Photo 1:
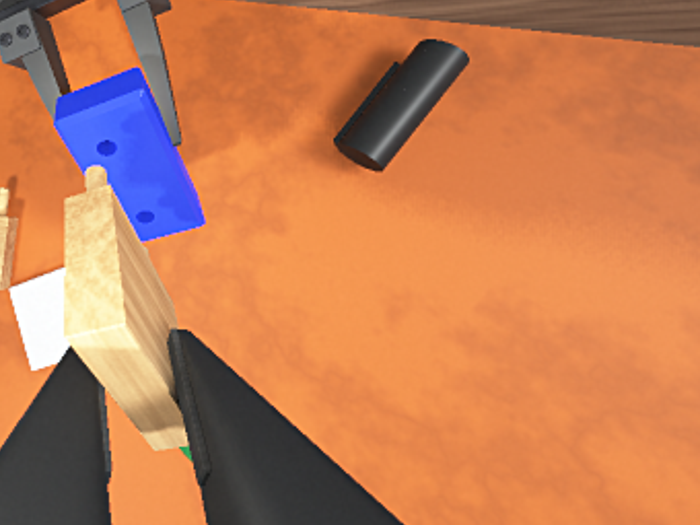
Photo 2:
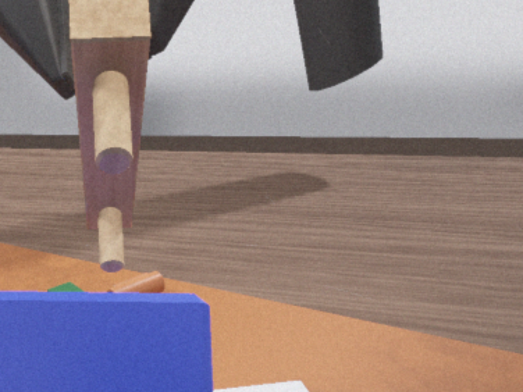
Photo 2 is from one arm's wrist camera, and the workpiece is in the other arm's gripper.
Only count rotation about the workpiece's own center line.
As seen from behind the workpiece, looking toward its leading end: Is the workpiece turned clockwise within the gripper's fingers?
no
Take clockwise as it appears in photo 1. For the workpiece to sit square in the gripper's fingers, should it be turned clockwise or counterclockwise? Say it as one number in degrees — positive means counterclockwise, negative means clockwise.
-26
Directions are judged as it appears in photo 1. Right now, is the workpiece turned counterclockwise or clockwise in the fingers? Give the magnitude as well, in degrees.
counterclockwise, 26°
